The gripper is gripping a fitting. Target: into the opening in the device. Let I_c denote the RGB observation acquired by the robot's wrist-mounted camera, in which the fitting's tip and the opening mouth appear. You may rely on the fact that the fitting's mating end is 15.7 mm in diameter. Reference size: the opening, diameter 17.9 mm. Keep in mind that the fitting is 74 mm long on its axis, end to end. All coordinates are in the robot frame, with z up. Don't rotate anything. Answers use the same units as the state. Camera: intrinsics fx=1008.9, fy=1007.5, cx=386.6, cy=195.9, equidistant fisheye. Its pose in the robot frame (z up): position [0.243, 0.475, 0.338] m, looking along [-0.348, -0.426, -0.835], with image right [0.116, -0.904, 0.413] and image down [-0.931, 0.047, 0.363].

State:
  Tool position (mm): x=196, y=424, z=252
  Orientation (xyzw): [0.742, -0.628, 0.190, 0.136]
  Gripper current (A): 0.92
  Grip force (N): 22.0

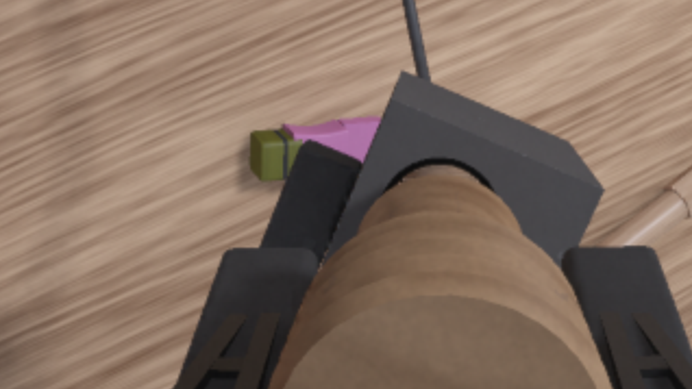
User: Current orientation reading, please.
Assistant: [0.742, -0.628, 0.190, 0.136]
